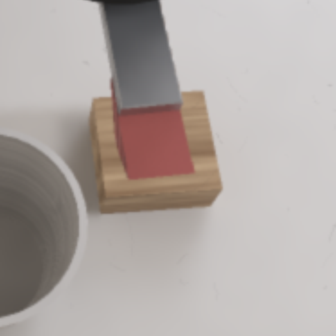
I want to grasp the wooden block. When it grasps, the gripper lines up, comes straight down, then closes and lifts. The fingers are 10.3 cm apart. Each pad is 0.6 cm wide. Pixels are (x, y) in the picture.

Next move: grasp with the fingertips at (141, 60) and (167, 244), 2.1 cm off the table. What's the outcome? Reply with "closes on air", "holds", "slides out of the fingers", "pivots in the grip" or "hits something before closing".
holds
